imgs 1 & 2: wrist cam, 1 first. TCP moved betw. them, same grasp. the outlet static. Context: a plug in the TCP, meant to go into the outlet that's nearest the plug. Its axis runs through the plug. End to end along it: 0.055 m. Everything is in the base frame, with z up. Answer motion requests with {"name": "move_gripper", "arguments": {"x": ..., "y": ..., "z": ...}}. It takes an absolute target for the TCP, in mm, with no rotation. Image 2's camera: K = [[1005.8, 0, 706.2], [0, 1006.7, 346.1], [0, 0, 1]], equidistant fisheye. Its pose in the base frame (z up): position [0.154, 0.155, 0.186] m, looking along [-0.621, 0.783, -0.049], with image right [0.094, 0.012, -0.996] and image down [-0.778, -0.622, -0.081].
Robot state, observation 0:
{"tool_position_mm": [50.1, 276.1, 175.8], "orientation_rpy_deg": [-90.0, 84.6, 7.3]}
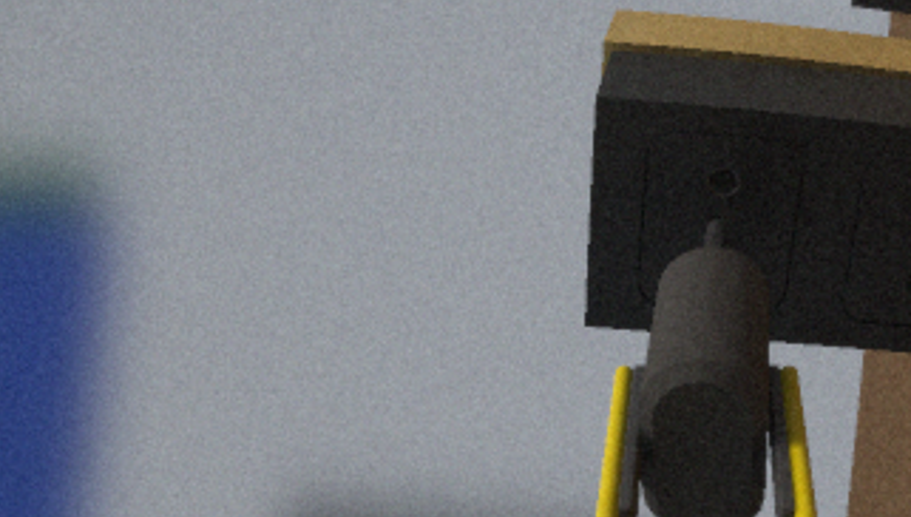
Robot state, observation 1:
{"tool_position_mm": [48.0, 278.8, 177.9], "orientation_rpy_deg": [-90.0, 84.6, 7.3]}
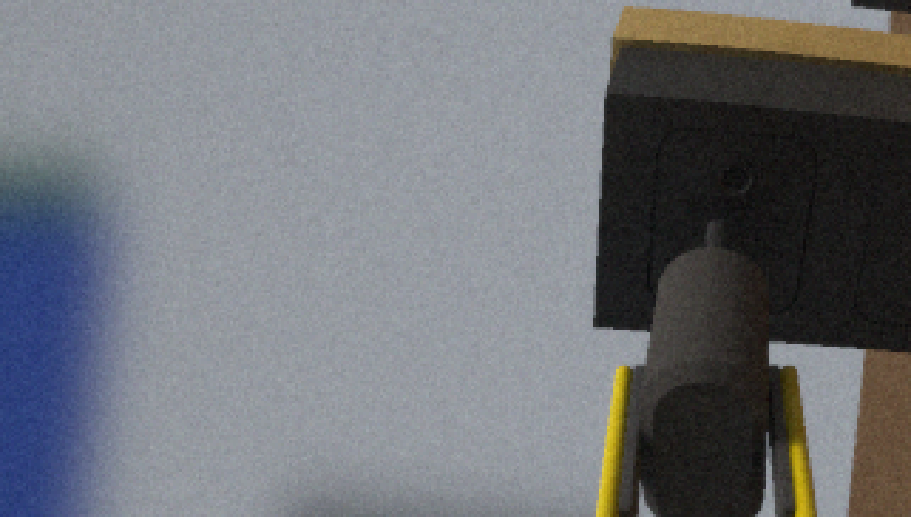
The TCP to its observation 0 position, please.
{"name": "move_gripper", "arguments": {"x": 50.1, "y": 276.1, "z": 175.8}}
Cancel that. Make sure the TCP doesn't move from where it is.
{"name": "move_gripper", "arguments": {"x": 48.0, "y": 278.8, "z": 177.9}}
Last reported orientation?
[-90.0, 84.6, 7.3]
